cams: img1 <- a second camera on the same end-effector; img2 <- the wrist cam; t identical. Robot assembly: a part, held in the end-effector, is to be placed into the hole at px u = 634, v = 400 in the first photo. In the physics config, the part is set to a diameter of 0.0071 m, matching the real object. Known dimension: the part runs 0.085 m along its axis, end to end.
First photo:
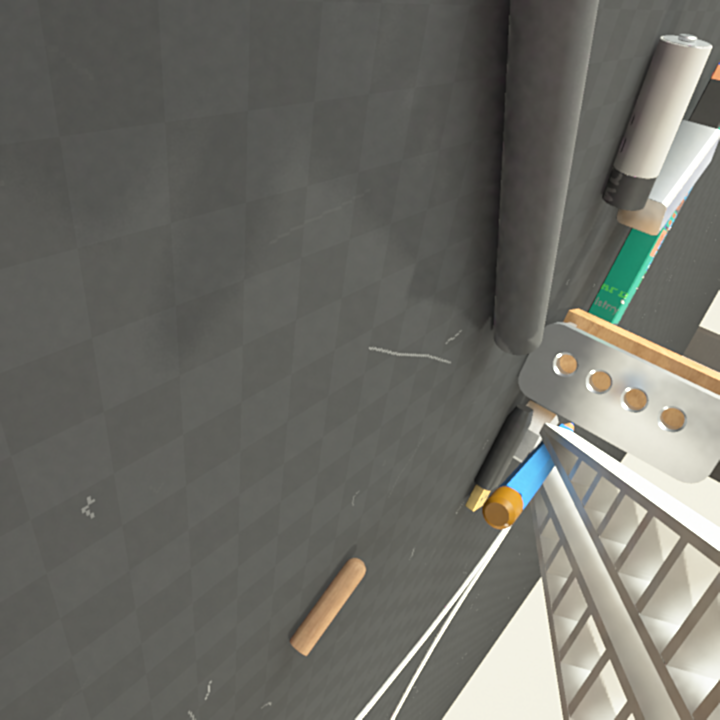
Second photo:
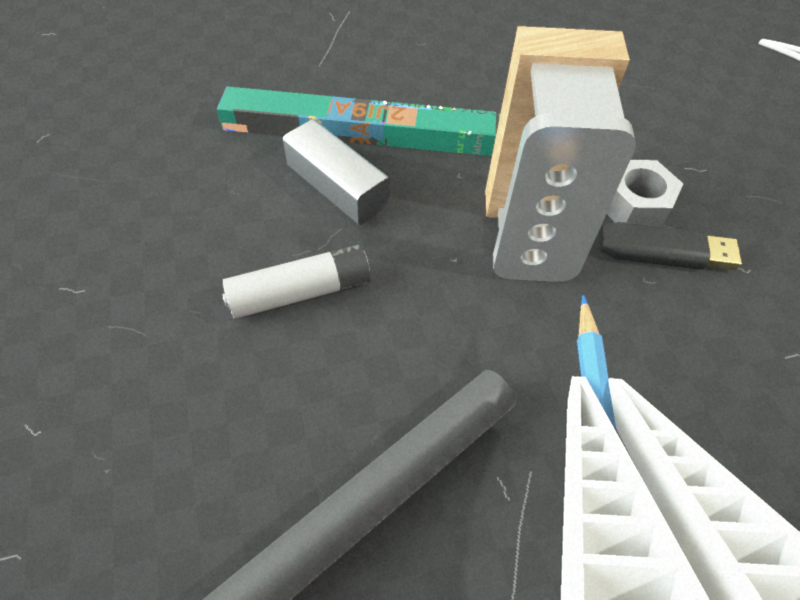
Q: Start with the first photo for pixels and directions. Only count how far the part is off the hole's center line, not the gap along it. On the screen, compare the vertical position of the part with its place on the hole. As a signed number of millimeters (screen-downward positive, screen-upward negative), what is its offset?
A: +5.1 mm

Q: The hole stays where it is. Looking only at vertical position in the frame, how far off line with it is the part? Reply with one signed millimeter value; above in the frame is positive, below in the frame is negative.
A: -5.1 mm

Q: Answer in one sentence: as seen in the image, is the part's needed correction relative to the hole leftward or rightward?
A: Its needed correction is rightward.

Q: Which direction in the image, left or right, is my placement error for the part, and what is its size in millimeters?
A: Left, 14.1 mm

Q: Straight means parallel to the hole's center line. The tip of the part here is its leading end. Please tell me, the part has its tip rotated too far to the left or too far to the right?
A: Too far to the left.

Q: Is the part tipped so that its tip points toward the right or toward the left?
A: Its tip points toward the left.
